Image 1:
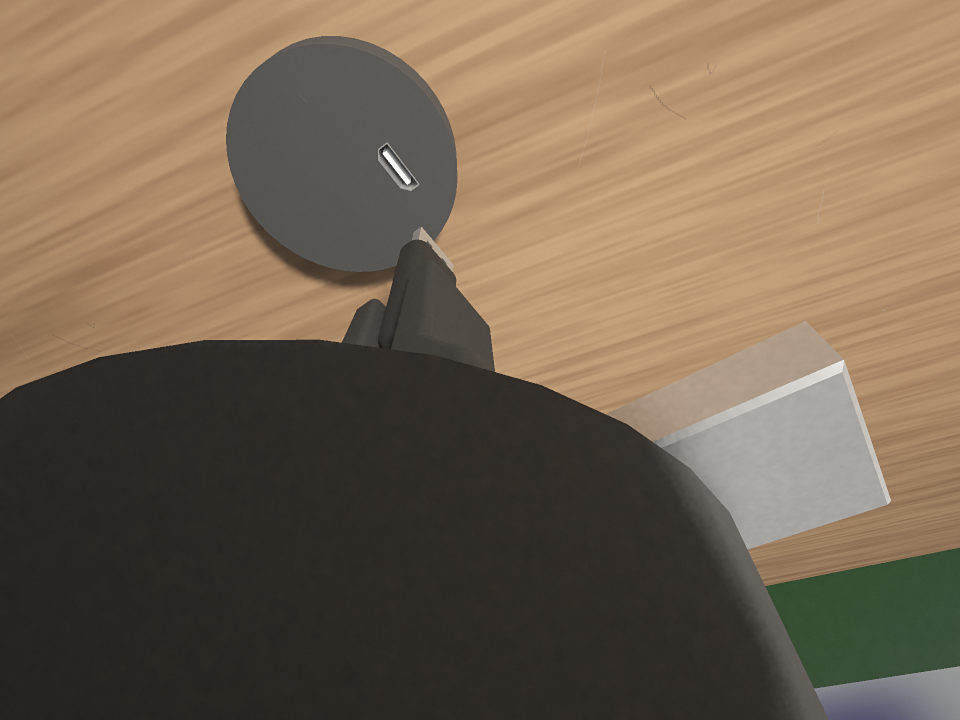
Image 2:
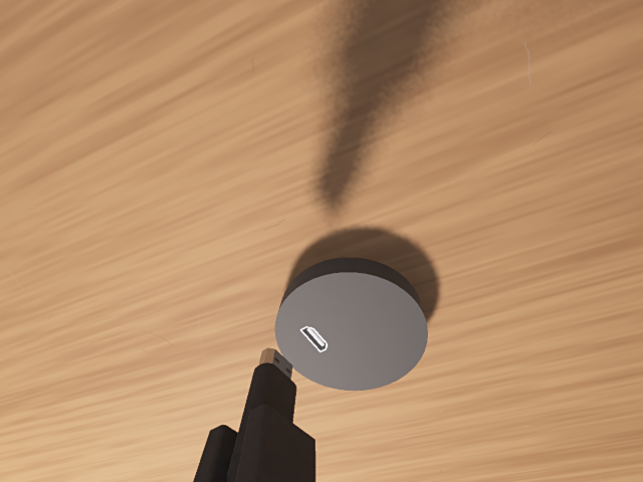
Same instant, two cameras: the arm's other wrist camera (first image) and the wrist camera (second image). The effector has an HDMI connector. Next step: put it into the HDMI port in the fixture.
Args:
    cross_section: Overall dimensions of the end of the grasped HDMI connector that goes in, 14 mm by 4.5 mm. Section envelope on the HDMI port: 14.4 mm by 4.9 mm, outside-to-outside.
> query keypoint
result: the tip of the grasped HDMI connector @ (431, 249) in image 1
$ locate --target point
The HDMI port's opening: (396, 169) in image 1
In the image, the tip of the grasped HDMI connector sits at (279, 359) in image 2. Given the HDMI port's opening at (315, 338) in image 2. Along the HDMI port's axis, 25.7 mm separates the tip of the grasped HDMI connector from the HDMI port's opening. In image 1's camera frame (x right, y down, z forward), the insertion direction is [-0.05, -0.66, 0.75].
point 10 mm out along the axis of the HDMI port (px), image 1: (394, 182)
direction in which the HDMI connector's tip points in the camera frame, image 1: [0.00, -0.66, 0.75]
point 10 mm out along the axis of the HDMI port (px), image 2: (312, 355)
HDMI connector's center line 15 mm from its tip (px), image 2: (273, 393)
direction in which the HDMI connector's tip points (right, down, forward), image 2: [0.03, -0.46, 0.89]
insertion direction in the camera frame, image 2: [0.09, -0.45, 0.89]
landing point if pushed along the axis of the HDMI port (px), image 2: (290, 315)
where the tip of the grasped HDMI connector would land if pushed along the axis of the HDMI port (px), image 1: (433, 209)
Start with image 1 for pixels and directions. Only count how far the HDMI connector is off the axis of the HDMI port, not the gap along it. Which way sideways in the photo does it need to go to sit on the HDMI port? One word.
left
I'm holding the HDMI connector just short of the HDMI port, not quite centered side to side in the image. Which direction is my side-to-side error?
Rightward.
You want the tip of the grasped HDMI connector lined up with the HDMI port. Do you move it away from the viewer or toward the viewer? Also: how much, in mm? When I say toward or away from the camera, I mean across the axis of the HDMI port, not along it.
toward, 10.6 mm
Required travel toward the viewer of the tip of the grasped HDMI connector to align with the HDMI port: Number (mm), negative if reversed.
10.6
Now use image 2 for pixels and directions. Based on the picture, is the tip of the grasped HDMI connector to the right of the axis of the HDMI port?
no
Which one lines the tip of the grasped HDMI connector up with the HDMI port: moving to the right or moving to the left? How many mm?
right, 12.5 mm
